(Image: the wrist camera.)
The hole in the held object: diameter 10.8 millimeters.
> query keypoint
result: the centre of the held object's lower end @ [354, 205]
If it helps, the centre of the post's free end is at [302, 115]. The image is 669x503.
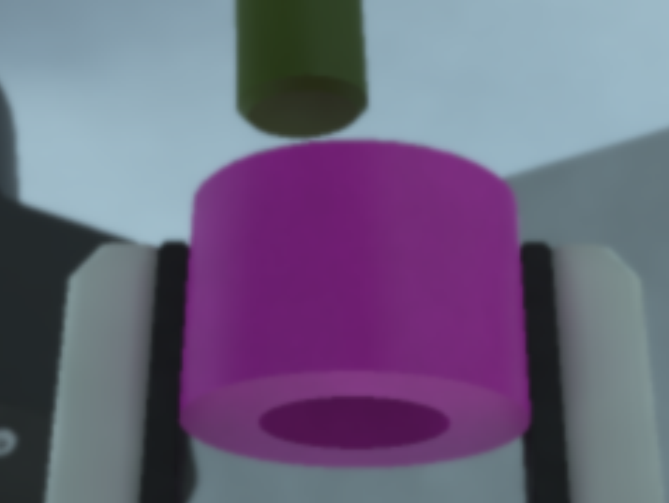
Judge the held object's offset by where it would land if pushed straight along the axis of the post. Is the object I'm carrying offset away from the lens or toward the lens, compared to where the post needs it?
It's offset toward the lens.
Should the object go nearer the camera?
No
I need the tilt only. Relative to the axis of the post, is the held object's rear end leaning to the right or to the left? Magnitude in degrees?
3° left
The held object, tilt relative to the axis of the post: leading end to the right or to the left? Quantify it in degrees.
3° right
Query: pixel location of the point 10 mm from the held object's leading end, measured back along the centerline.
[354, 370]
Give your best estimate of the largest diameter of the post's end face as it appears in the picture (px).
110
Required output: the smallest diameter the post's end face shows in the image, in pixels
48
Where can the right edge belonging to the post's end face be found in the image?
[358, 112]
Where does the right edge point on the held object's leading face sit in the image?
[515, 205]
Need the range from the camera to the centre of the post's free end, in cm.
10.3 cm
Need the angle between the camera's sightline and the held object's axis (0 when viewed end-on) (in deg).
68
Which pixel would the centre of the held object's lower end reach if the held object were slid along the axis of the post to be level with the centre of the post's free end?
[348, 100]
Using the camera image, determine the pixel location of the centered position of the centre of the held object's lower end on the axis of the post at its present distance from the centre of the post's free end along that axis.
[306, 219]
